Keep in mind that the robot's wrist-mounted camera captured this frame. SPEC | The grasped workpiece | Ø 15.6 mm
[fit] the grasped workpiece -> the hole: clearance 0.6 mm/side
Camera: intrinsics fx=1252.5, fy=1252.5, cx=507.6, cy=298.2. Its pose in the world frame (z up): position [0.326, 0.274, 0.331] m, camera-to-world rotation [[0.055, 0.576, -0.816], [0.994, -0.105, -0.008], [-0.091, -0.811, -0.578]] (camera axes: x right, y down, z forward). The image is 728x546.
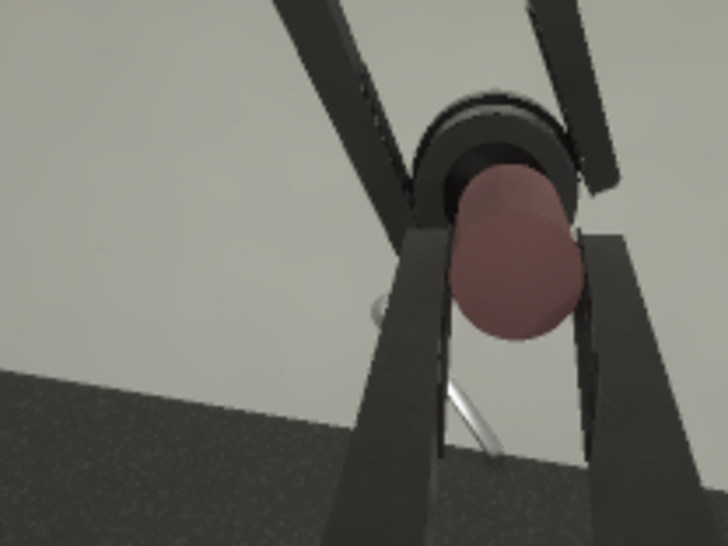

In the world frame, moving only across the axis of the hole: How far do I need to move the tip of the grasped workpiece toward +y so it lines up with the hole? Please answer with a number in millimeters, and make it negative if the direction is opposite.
-2
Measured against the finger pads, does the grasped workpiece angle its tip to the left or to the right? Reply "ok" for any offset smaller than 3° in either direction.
ok
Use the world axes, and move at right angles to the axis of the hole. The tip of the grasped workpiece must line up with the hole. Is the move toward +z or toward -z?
+z
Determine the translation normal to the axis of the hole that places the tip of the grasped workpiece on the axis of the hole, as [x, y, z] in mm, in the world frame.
[-0.8, -1.8, 1.9]
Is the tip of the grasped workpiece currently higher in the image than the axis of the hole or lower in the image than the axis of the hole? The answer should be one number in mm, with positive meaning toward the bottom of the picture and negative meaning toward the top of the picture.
2
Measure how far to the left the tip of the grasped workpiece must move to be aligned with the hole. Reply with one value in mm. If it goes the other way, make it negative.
2
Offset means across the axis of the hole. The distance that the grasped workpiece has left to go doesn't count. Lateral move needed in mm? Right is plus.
-2 mm
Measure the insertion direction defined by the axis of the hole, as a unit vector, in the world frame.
[-0.93, 0.00, -0.37]
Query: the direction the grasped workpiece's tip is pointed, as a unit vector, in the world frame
[-0.93, 0.00, -0.37]
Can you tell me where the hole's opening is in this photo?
(496, 196)
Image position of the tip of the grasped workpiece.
(510, 215)
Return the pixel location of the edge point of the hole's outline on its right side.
(550, 195)
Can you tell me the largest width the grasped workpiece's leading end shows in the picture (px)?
104 px
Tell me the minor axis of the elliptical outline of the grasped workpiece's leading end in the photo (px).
102 px
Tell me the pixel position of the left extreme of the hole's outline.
(442, 196)
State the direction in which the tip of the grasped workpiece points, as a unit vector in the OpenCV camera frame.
[-0.02, -0.23, 0.97]
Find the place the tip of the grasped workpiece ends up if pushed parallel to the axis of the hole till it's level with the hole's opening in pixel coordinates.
(509, 207)
